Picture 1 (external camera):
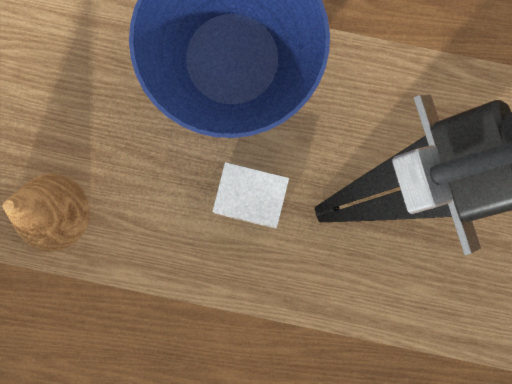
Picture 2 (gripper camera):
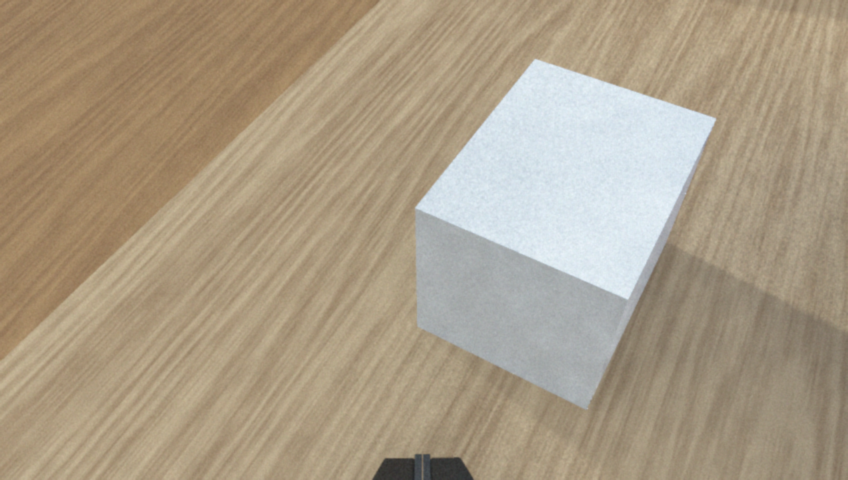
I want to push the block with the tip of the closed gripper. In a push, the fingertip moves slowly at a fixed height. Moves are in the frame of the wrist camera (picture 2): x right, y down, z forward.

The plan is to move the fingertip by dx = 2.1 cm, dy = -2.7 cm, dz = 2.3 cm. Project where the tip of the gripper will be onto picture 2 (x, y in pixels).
[515, 323]

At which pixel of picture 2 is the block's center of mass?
[559, 227]

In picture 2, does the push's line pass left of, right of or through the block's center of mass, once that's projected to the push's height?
Through it

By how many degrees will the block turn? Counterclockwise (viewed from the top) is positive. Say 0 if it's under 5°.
0

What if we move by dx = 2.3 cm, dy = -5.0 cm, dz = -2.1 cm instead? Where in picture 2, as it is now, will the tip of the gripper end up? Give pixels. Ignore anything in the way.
[560, 211]
